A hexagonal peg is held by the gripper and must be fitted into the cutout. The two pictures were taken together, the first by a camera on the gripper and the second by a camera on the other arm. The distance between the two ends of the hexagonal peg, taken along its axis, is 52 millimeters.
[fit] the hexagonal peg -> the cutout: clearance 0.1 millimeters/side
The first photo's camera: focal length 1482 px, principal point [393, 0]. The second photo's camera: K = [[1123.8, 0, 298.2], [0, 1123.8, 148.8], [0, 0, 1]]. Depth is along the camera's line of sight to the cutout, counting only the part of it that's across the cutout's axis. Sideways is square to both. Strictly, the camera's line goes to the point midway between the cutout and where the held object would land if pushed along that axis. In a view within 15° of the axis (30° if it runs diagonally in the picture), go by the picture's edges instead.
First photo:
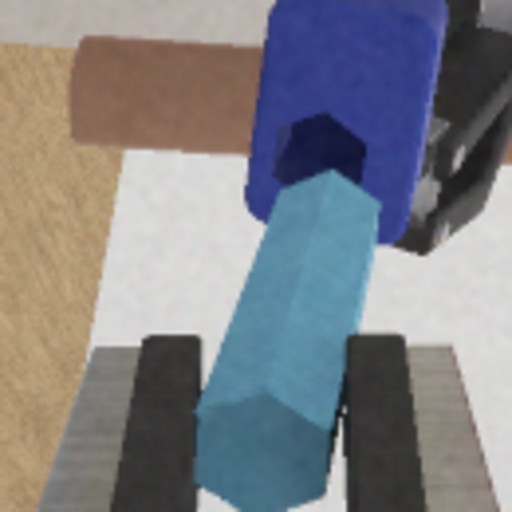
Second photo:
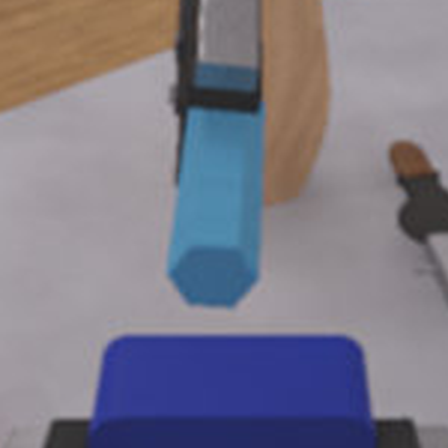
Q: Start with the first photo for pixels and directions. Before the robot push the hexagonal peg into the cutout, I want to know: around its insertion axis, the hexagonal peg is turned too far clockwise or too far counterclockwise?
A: Too far counterclockwise

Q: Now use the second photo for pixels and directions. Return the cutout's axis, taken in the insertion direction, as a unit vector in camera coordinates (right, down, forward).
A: [0.03, 0.52, -0.86]

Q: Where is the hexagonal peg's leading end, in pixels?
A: [212, 278]

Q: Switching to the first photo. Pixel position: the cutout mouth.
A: [318, 159]

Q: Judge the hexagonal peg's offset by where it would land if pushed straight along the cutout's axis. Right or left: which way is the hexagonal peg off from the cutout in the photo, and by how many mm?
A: Right, 4.3 mm

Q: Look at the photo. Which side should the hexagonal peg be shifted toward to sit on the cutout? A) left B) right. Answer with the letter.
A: A

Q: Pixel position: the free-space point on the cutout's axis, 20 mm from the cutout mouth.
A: [291, 220]

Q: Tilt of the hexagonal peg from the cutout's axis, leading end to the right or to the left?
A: Left

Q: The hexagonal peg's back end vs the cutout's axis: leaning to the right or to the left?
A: Right

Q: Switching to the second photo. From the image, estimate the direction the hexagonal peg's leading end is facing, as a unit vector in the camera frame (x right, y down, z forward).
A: [0.01, 0.56, -0.83]

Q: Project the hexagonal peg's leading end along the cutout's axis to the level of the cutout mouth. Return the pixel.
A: [207, 379]

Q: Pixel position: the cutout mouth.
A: [193, 406]

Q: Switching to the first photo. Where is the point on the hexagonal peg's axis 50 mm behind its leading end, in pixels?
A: [264, 443]

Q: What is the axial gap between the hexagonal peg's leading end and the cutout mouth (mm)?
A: 22.3 mm

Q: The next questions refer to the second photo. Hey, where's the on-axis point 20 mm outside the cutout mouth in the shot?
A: [199, 313]

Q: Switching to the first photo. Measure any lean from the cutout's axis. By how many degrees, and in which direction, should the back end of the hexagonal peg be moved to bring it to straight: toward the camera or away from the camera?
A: 2°, away from the camera

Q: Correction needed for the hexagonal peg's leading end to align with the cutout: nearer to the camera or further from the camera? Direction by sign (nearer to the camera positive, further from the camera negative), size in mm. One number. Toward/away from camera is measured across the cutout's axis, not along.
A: -3.0

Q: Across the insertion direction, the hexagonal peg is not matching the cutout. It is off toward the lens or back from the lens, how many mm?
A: Toward the lens, 3.0 mm.

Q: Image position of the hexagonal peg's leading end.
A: [327, 221]

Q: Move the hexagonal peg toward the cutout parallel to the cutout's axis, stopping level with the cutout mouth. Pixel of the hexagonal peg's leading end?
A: [355, 153]

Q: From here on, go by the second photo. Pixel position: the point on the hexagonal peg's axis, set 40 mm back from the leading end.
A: [225, 135]

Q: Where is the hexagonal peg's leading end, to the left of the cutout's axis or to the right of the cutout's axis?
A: Right

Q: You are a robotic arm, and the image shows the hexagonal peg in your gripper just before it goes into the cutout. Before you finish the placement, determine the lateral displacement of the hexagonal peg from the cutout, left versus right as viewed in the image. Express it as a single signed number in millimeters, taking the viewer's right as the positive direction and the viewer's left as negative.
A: +1.7 mm
